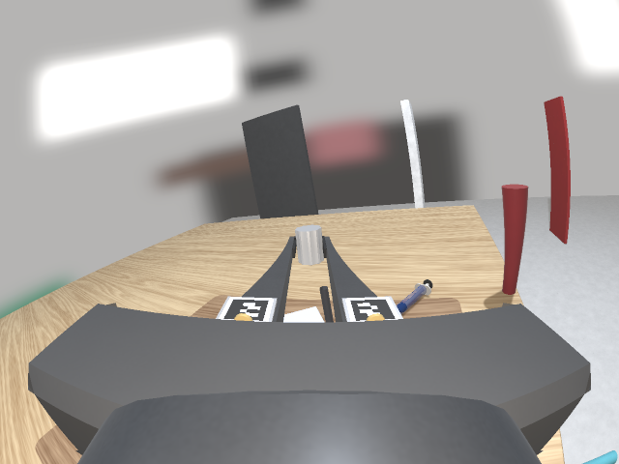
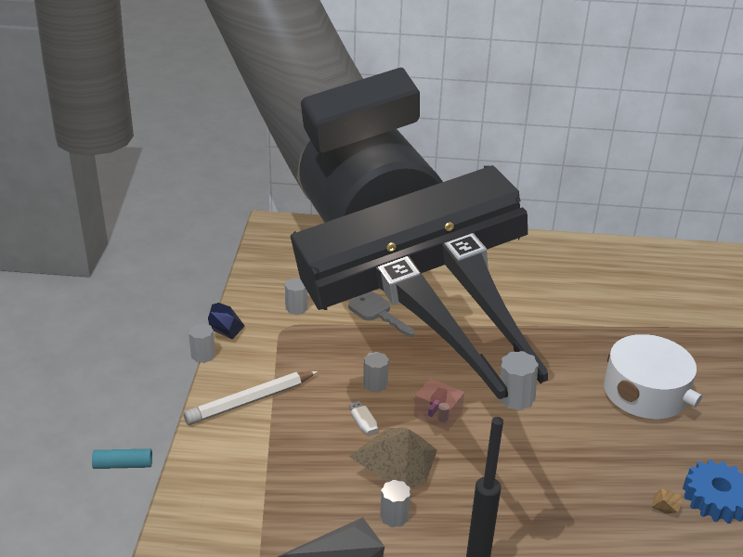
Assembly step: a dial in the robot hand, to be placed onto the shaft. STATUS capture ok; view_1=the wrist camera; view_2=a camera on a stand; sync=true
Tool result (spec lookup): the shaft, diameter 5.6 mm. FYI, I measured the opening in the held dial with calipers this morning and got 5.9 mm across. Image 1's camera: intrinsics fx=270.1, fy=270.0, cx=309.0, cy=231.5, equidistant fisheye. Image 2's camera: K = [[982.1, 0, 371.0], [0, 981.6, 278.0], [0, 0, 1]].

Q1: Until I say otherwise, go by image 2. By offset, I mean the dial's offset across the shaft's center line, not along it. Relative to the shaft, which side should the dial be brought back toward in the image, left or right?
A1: Left
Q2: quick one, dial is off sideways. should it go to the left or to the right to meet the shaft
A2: to the left
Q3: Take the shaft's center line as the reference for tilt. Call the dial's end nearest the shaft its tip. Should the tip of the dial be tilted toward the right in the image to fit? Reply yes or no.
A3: no
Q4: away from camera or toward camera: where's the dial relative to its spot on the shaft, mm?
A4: toward camera, 2.1 mm
